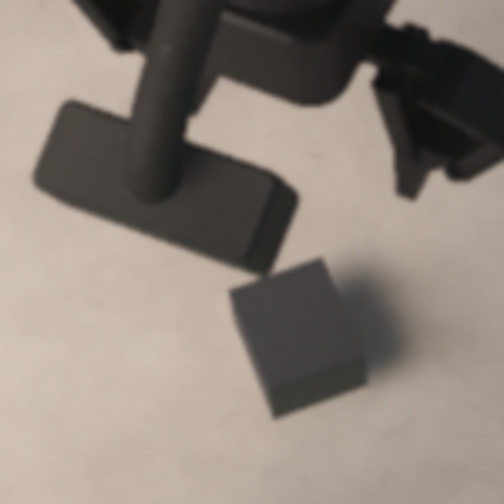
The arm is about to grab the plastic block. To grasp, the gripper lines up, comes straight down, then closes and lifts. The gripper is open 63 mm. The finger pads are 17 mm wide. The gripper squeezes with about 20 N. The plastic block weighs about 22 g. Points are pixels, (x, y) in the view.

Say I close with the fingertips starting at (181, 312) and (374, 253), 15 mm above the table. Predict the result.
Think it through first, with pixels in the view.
Way in: clear.
The fingers overlap it by 6 mm from their tips.
Width at the pads: 31 mm
Once gripped, the pads press on it head-on.
Weight: about 22 g
Center of mass: (298, 338), 16 mm horizontally from the middle of where it's gripped
The pads can hold that.
Answer: It's held firmly, and lifts cleanly.
